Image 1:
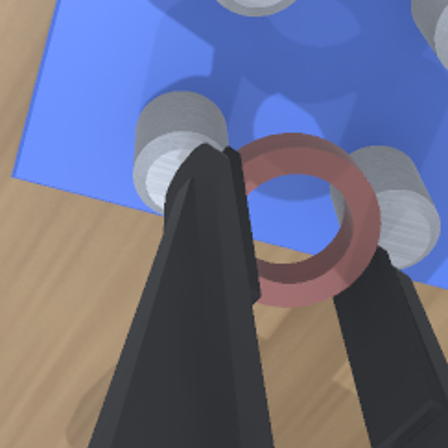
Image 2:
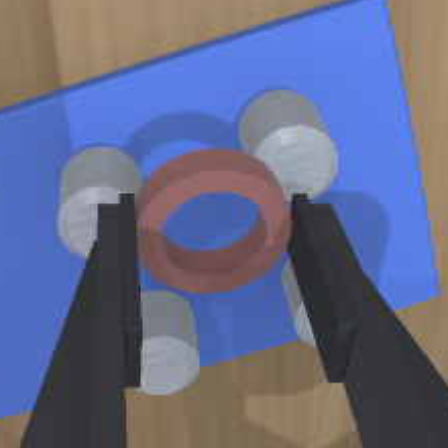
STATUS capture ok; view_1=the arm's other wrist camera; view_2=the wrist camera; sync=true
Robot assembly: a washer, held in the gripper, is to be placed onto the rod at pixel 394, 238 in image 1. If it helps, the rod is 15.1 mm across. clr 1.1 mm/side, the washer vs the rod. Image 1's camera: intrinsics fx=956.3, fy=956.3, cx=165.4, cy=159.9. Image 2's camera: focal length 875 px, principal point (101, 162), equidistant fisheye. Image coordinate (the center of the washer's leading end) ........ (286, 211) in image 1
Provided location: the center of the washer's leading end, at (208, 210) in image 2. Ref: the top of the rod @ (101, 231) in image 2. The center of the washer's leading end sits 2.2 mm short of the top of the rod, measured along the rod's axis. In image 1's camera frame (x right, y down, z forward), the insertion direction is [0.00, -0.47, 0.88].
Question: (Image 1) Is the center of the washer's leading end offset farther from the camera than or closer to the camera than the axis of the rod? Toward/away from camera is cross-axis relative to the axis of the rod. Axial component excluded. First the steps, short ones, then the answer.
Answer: Image 1: leading end at (286, 211), rod at (394, 238)
Image 2: leading end at (208, 210), rod at (101, 231)
Let g be the gap along the axis, d the offset away from image 1's camera, and s the offset to the right in image 1
s ≈ -14.4 mm
In image 1 it looks -9.0 mm out along the axis: 0.57 g + 0.82 d + 0.07 s = -9.0
In image 2 it looks -3.3 mm out along the axis: 0.54 g - 0.48 d + 0.69 s = -3.3
Solving: g = 2.2 mm, d = -11.3 mm
So: closer
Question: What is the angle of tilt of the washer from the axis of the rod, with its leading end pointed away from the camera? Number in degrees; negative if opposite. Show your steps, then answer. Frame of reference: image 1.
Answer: Leading end at (286, 211)
10 mm back along its center line: (297, 241)
If it were straight, that would be at (294, 248)
The difference has a component of 6.2 px closer to the camera
At about 5.99 px/mm, that's 6.2 / 5.99 = 1.0 mm
Its tail end leans asin(1.0 / 10) = 6° that way, so its leading end points farther from the camera
So: 6
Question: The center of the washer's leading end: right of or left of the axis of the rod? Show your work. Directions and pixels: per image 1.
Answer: Leading end at (286, 211), rod at (394, 238)
Gap along the axis ≈ 2.2 mm
Pushed straight on, it lands at (284, 204)
Its miss has a component of 95.1 px left
Scale that way ≈ 6.62 px/mm
Offset = 95.1 / 6.62 = 14.4 mm
So: left
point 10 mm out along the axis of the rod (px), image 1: (409, 275)
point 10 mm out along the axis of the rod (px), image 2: (101, 264)
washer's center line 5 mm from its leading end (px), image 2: (212, 230)
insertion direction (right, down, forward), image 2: [0.00, -0.47, 0.88]
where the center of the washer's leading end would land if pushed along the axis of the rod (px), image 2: (207, 203)
